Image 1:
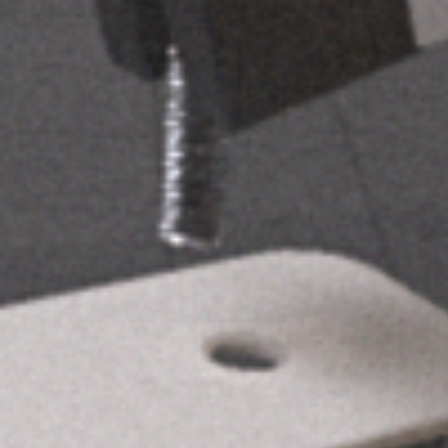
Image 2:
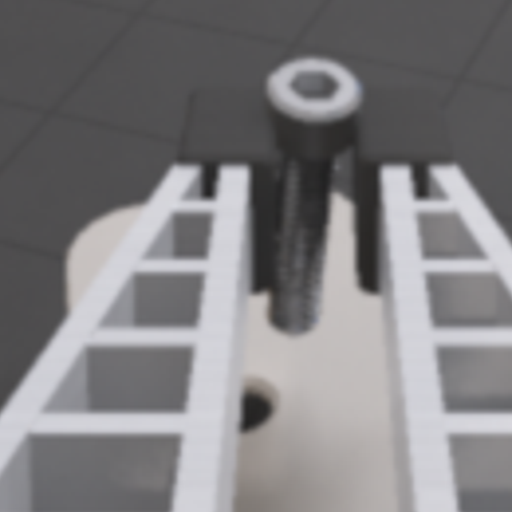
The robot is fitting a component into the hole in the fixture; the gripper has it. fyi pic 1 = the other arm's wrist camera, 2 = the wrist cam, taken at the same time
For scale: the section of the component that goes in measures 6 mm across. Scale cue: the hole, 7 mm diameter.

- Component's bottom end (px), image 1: (192, 237)
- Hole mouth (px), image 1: (245, 351)
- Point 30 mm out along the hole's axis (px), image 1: (278, 47)
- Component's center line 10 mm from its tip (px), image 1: (199, 133)
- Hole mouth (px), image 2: (241, 403)
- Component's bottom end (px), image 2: (292, 317)
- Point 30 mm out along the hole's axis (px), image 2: (214, 192)
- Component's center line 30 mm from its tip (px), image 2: (313, 104)
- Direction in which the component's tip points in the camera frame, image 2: [-0.07, 0.82, 0.57]
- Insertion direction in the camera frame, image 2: [0.07, 0.84, 0.54]
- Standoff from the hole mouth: 9.3 mm
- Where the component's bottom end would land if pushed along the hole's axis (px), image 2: (299, 379)
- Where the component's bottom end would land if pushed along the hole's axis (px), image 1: (184, 327)

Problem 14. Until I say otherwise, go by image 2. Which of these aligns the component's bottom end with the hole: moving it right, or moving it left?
Left

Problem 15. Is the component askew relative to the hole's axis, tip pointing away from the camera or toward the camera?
Away

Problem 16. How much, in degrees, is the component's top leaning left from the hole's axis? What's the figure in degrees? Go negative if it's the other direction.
-8.0

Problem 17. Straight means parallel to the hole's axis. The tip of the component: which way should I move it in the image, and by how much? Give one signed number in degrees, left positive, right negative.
-8.0°

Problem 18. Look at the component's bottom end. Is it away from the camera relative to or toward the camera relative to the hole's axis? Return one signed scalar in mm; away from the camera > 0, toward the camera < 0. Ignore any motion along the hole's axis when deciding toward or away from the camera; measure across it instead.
2.5
